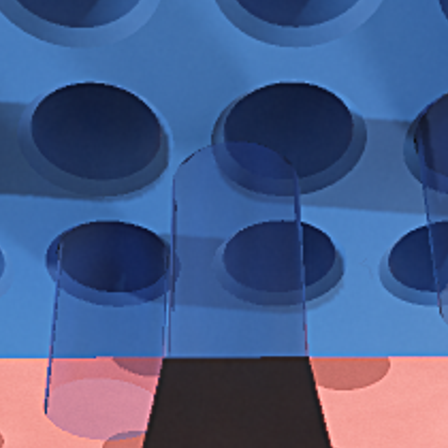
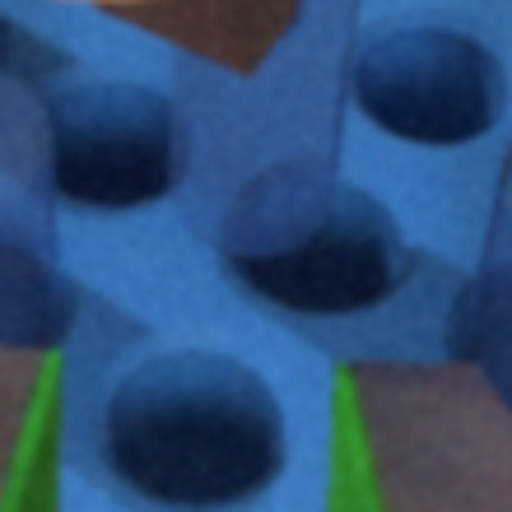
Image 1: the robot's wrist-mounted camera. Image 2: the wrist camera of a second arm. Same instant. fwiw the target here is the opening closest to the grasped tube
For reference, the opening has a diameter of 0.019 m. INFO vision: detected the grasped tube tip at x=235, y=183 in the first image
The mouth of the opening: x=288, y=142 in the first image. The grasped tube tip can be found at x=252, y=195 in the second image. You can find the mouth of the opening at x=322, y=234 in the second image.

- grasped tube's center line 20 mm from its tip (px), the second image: x=261, y=78
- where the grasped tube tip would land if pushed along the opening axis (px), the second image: x=250, y=223
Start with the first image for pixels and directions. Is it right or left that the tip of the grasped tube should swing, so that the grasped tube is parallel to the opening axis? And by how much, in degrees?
0 deg
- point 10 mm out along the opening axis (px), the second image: x=329, y=180
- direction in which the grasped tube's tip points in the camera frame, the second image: [-0.03, 0.61, 0.79]
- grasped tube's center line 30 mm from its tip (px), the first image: x=237, y=354
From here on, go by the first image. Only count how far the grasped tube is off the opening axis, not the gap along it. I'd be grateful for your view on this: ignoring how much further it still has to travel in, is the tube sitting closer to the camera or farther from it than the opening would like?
farther
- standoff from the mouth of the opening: 5.3 mm
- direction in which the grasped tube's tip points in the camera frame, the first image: [0.00, -0.86, 0.51]
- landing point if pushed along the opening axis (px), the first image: x=235, y=157
